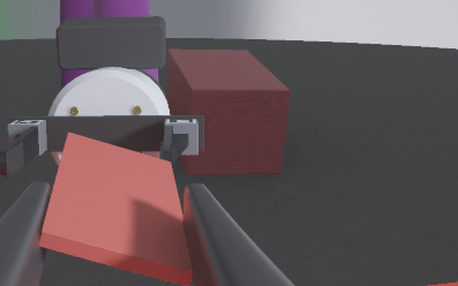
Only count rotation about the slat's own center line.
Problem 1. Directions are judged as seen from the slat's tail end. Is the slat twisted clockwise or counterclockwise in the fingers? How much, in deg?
17° clockwise
